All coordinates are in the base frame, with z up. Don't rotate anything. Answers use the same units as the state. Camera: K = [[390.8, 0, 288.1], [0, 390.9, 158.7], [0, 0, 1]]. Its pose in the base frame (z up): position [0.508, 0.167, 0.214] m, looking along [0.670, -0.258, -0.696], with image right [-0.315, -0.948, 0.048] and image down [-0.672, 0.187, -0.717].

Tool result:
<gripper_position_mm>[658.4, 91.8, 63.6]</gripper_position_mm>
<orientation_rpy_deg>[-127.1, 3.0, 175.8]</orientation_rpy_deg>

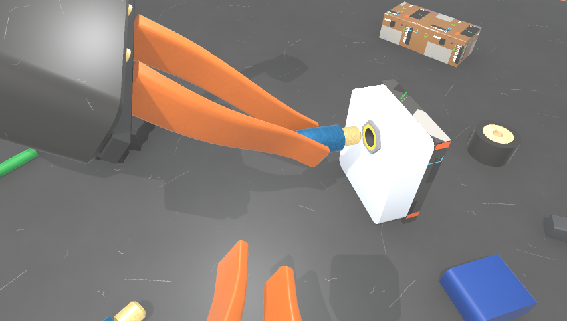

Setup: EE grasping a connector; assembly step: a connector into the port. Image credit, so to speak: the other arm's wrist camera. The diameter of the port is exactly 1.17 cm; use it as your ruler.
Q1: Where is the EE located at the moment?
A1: [658.4, 91.8, 63.6]
